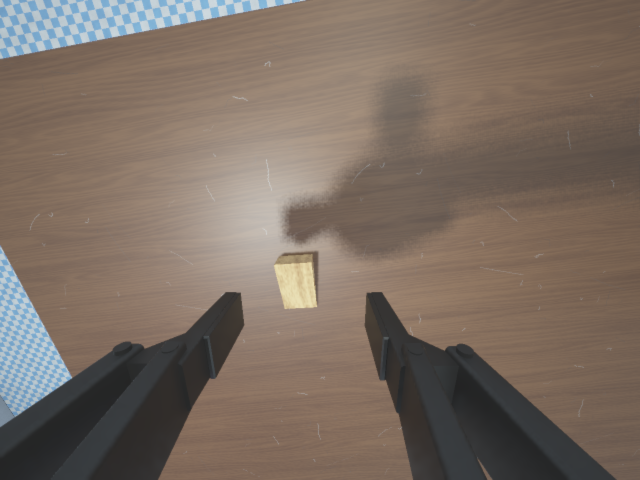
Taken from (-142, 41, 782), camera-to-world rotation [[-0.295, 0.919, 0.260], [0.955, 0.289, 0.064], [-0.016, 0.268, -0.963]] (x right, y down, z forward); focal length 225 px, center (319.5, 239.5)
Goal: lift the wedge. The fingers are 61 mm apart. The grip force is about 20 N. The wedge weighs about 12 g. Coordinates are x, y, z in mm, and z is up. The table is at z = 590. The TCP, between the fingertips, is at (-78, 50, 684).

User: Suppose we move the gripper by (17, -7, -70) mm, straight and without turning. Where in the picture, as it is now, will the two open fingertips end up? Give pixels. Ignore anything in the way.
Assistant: (260, 276) and (334, 276)

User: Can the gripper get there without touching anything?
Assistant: Yes
